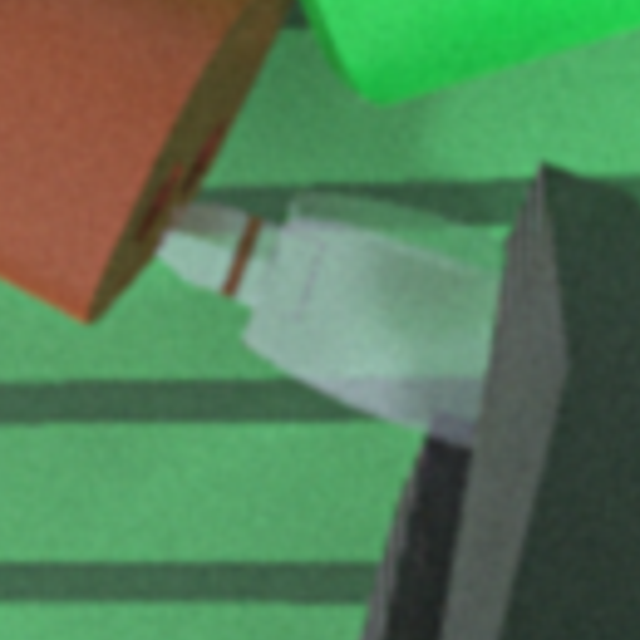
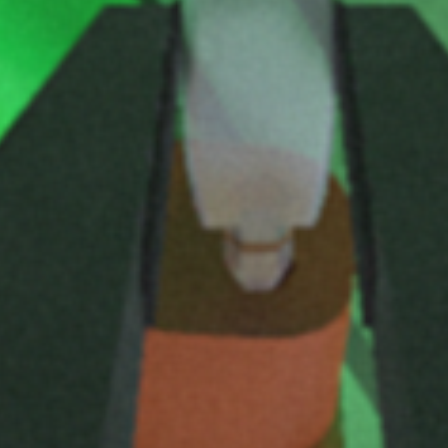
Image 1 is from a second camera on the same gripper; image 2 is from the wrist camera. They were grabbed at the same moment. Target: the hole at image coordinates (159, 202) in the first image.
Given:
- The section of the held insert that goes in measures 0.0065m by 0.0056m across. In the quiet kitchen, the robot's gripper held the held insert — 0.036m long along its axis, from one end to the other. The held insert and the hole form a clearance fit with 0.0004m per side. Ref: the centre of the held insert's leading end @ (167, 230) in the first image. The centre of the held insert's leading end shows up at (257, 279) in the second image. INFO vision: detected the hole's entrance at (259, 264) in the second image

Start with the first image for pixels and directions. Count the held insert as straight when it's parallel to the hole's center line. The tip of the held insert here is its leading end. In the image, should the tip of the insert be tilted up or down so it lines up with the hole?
up
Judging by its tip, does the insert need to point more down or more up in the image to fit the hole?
up
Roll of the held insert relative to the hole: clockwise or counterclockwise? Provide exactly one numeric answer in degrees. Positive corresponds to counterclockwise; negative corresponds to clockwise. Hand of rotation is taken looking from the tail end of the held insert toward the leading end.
2
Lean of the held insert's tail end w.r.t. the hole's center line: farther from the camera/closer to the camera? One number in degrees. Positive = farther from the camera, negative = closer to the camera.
6
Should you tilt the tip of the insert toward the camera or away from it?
away
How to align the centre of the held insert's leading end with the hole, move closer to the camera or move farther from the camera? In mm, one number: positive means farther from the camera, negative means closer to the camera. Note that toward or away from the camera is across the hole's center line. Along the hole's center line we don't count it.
4.0
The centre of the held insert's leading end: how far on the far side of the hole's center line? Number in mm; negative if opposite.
-4.0
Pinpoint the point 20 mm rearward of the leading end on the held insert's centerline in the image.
(439, 327)
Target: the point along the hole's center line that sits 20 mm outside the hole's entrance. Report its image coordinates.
(408, 335)
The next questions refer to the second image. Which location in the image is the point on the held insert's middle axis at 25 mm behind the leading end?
(257, 45)
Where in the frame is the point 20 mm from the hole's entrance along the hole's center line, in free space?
(279, 101)
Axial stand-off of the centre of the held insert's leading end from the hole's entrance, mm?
1.9 mm
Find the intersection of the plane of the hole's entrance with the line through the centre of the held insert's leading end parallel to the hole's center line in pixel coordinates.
(256, 294)
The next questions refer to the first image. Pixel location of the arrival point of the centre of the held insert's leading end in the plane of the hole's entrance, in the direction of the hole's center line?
(142, 217)
